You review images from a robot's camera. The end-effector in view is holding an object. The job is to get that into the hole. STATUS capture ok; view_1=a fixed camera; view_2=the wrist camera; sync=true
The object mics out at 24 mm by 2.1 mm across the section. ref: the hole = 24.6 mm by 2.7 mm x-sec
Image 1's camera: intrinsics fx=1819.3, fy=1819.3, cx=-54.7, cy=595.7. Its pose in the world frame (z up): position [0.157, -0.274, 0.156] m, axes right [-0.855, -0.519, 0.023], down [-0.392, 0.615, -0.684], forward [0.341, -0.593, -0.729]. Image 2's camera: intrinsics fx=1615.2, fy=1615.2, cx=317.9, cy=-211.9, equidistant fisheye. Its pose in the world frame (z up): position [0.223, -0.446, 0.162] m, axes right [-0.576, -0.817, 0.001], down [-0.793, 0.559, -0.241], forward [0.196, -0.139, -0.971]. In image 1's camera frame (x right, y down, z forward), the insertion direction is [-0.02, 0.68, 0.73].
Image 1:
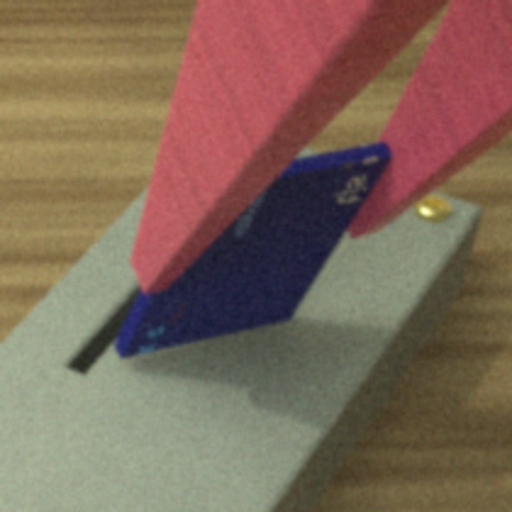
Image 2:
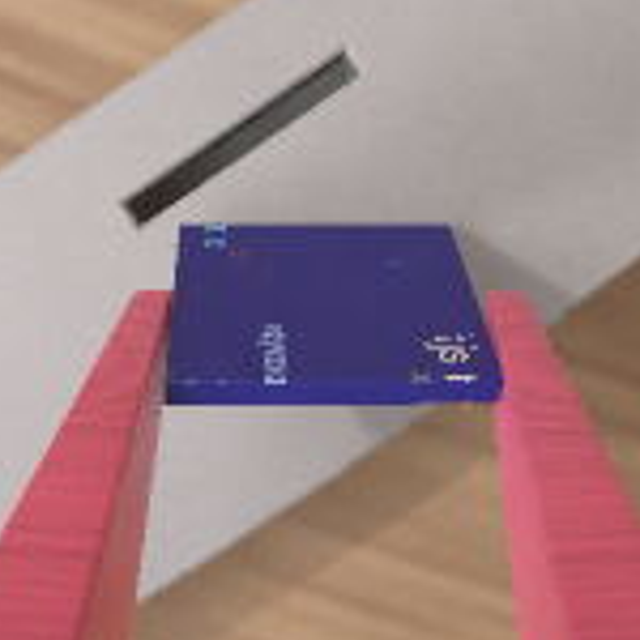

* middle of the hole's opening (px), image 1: (121, 316)
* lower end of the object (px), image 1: (202, 333)
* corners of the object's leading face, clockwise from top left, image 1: (113, 346), (282, 307), (289, 321), (120, 360)
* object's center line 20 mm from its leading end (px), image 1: (259, 233)
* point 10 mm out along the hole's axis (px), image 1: (129, 250)
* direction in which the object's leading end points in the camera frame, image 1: [-0.19, 0.44, 0.88]
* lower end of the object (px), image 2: (314, 235)
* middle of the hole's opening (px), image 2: (242, 138)
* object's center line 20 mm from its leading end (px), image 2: (326, 325)
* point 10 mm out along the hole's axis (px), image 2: (237, 135)
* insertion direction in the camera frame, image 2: [0.00, 0.24, 0.97]
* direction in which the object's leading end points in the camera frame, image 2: [-0.05, -0.09, 0.99]
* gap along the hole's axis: 1.7 mm
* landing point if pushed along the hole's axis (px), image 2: (314, 234)
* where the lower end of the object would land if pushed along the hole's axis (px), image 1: (201, 344)
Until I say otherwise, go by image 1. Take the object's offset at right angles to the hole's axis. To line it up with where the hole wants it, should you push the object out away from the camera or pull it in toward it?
Push out
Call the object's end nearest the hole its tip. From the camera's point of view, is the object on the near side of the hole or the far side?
The near side.
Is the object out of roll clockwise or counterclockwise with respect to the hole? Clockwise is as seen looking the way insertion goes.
clockwise
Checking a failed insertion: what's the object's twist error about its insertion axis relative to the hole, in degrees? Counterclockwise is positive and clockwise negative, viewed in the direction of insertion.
-36°
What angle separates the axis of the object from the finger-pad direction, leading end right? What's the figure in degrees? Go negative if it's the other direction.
-4
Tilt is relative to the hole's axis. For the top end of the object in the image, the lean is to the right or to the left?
right
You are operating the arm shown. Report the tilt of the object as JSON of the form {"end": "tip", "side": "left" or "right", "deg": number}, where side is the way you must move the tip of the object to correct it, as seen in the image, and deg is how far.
{"end": "tip", "side": "right", "deg": 13}
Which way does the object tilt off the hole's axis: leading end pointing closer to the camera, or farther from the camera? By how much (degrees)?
15 deg farther
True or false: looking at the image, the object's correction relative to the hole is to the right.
False
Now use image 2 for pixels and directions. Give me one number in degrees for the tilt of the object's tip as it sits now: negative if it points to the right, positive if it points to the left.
+3°
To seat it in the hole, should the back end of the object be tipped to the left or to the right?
left
